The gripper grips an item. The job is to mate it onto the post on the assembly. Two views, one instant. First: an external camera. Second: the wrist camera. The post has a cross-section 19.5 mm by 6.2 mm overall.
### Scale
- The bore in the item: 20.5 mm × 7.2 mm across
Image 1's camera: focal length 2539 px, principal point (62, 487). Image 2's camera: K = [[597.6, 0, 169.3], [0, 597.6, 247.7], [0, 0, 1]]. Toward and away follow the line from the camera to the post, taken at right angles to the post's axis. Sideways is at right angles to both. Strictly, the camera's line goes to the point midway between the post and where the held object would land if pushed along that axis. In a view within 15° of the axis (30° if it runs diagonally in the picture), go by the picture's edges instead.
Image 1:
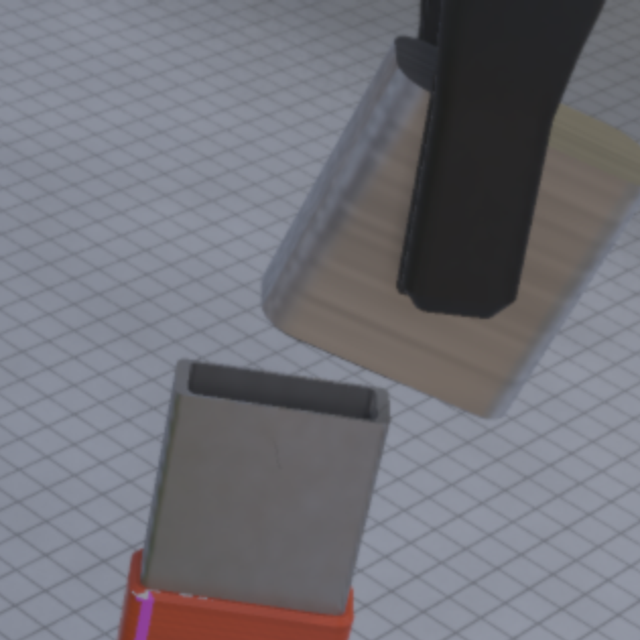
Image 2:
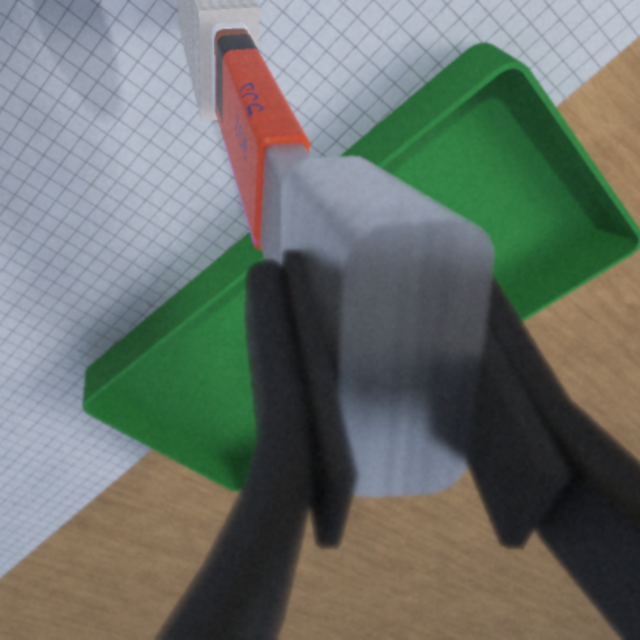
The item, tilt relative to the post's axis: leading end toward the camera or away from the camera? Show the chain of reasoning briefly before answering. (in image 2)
If it were straight, the item would be seen about 40° from end-on
It's seen about 25° from end-on
Its rear end leans 40 - 25 = 15° toward the camera, so its leading end points away from the camera
Final answer: away
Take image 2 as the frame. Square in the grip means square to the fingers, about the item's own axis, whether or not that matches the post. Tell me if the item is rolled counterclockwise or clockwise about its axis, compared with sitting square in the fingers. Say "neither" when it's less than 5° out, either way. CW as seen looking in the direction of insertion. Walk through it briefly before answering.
Across its leading end, its midline runs from (280, 261) to (373, 256)
Square in the fingers, that would run from (280, 260) to (373, 256)
So it's rolled about 1° counterclockwise
Final answer: neither
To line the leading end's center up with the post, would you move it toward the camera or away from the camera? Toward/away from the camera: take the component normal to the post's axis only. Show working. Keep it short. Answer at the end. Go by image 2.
Image 2: leading end at (326, 258), post at (314, 281)
Image 1: leading end at (381, 348), post at (282, 391)
Let g be the gap along the axis, d the offset away from image 2's camera, and s the offset to the right in image 2
s ≈ 2.5 mm
In image 2 it looks -2.0 mm out along the axis: 0.67 g + 0.74 d - 0.02 s = -2.0
In image 1 it looks 5.5 mm out along the axis: 0.85 g - 0.25 d - 0.46 s = 5.5
Solving: g = 5.6 mm, d = -7.7 mm
Final answer: away
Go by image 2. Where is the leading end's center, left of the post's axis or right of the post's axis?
right
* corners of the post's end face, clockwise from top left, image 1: (176, 357), (388, 388), (391, 425), (174, 393)
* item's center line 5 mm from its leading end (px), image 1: (408, 303)
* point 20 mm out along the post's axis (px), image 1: (323, 195)
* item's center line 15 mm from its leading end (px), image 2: (367, 313)
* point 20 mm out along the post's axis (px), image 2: (361, 398)
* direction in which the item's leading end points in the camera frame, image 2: [-0.01, -0.33, 0.94]
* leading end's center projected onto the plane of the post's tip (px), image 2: (314, 232)
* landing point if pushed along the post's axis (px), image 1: (369, 399)
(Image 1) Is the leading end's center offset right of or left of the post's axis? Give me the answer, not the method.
right
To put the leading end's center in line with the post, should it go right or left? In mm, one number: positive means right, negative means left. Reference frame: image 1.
-7.8
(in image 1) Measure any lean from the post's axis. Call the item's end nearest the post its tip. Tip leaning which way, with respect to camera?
Toward the camera.
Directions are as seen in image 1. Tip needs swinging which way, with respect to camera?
Away from the camera.
